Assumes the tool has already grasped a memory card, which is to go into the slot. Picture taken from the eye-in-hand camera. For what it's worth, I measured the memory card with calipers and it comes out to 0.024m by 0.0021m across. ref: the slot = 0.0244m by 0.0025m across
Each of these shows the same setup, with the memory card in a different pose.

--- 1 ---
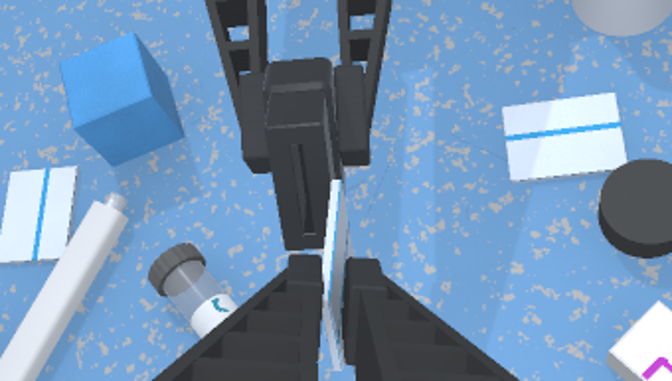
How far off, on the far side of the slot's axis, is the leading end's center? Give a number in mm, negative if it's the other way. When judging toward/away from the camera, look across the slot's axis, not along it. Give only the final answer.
+3.5
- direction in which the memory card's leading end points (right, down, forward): [0.10, -0.73, 0.68]

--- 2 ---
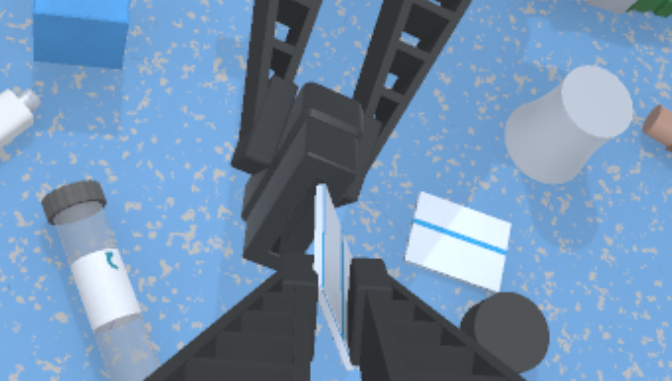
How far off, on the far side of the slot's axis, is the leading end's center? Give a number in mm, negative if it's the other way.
-0.2
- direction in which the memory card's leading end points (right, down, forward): [0.03, -0.63, 0.77]

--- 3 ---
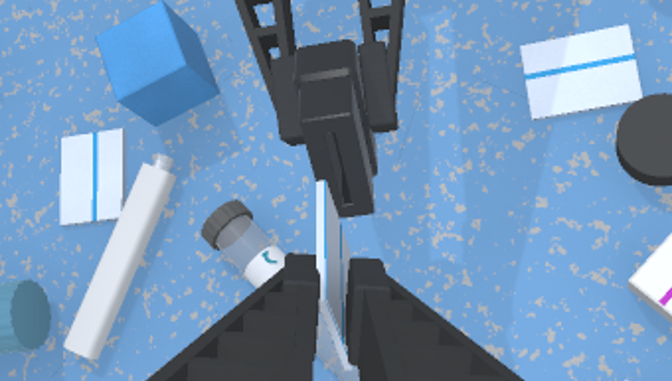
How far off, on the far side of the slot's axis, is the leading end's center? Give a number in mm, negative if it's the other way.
-6.8
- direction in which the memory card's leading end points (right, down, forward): [0.01, -0.72, 0.69]

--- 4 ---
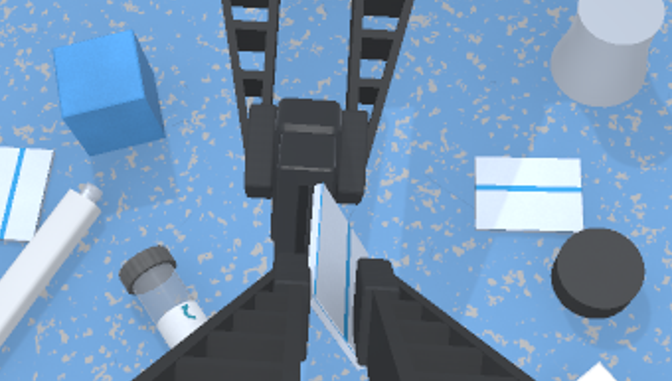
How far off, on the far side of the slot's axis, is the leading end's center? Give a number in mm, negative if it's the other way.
-8.7
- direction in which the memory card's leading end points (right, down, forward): [0.06, -0.69, 0.72]

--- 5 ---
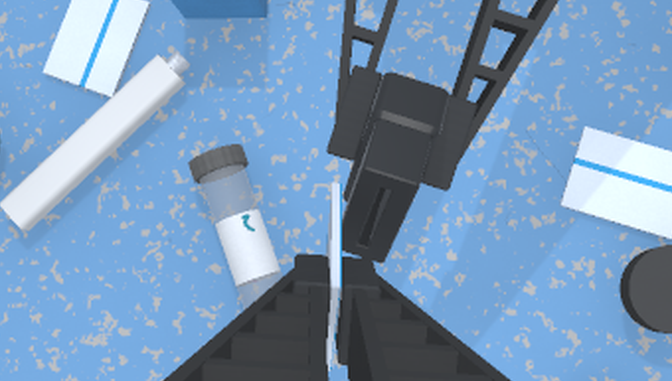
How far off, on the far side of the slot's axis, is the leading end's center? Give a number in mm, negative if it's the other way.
+1.3
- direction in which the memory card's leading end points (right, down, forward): [0.03, -0.62, 0.78]
